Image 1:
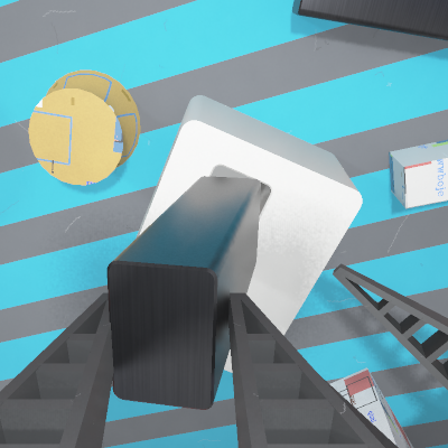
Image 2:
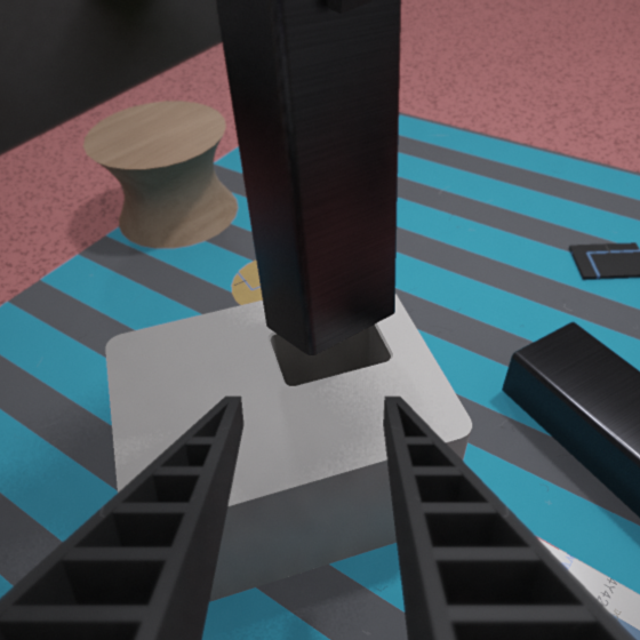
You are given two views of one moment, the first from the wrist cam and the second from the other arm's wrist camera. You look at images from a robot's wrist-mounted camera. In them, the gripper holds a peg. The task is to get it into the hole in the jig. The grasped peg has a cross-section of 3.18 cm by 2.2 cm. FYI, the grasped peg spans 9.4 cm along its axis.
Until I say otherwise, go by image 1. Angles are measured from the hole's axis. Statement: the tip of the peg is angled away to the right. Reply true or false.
true
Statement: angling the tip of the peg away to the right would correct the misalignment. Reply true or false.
false
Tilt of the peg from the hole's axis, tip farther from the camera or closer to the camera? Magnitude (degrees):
6.8 degrees farther
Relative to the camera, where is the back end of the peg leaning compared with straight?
Toward the camera
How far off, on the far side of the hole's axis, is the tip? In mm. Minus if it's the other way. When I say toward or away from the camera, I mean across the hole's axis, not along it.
-1.1
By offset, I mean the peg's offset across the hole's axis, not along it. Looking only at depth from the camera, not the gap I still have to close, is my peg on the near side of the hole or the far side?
It's on the near side.
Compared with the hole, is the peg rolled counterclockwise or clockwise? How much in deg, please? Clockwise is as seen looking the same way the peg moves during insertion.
22.5 degrees counterclockwise
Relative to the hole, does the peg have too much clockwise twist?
No.
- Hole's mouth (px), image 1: (226, 215)
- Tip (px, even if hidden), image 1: (227, 222)
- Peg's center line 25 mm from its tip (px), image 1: (216, 242)
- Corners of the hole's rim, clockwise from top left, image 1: (216, 163), (273, 188), (236, 262), (182, 241)
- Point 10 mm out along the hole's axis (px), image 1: (226, 225)
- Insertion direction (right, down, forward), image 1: [0.05, -0.50, 0.87]
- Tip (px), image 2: (331, 319)
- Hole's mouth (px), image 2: (329, 346)
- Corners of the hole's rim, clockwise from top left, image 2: (268, 334), (367, 309), (393, 358), (286, 386)
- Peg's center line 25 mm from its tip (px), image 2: (325, 235)
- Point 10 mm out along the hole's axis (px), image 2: (327, 321)
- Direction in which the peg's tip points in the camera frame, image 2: [0.06, 0.75, 0.66]
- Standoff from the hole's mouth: 10.0 mm
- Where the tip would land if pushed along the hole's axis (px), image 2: (332, 344)
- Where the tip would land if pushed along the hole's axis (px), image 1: (227, 212)
